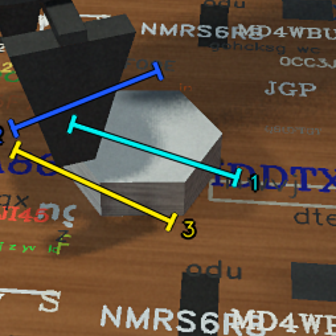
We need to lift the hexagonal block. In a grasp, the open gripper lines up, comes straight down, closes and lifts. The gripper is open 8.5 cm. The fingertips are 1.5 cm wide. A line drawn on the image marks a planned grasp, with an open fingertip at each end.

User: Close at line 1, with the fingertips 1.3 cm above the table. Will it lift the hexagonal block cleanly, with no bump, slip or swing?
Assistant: Yes
